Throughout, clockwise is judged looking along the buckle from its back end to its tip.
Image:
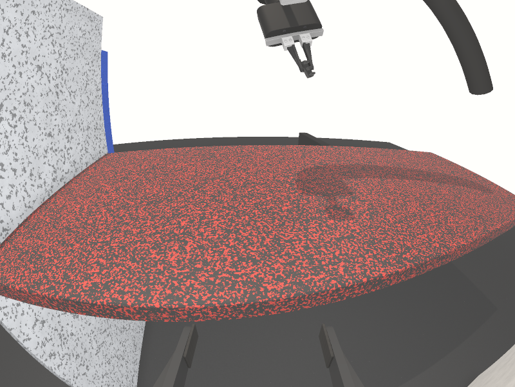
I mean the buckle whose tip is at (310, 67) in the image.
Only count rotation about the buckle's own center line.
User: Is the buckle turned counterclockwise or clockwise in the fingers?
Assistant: clockwise
